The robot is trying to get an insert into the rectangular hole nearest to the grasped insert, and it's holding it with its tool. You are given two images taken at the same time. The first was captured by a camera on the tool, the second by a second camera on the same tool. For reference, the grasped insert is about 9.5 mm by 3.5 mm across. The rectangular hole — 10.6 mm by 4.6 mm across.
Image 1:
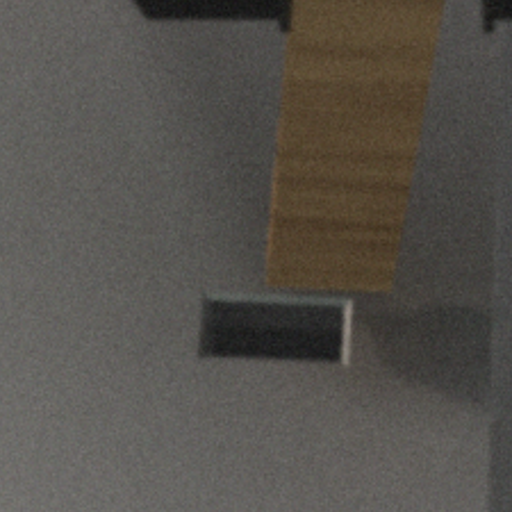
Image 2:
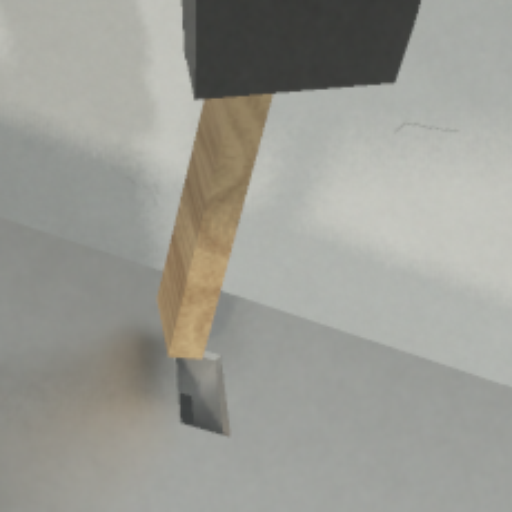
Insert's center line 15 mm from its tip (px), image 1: (345, 148)
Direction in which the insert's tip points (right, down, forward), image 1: [-0.10, 0.58, 0.80]
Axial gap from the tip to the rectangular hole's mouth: 3 mm

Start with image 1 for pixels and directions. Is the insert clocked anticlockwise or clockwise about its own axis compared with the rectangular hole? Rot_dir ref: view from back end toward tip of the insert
Anticlockwise

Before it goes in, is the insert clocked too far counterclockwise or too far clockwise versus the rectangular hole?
counterclockwise

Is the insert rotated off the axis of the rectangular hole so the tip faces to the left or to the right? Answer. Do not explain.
Left

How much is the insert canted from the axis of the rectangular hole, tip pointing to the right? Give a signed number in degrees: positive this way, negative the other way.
-7.6

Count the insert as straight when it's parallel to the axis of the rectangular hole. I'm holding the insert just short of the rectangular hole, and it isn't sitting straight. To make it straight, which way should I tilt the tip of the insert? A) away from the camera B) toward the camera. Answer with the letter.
A

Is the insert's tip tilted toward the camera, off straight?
Yes.
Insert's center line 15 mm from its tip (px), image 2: (209, 205)
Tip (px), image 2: (178, 331)

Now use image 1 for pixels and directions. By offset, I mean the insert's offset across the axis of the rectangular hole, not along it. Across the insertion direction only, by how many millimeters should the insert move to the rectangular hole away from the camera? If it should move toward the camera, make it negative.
-3 mm

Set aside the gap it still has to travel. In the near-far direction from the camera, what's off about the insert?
It's too far from the camera.
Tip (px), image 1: (328, 273)
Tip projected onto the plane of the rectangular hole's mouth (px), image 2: (166, 350)
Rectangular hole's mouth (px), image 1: (275, 328)
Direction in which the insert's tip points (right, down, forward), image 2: [-0.24, 0.84, 0.49]
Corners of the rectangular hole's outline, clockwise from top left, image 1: (209, 297), (345, 303), (341, 359), (204, 353)
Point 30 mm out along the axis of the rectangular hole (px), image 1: (248, 159)
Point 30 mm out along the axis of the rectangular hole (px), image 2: (350, 162)
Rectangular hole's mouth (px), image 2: (200, 387)
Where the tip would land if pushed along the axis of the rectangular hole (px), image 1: (329, 287)
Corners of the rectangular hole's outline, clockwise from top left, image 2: (177, 345), (217, 357), (225, 432), (183, 420)

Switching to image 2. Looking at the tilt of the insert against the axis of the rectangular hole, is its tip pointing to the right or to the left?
Right

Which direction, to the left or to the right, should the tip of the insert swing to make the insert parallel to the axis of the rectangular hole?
Left
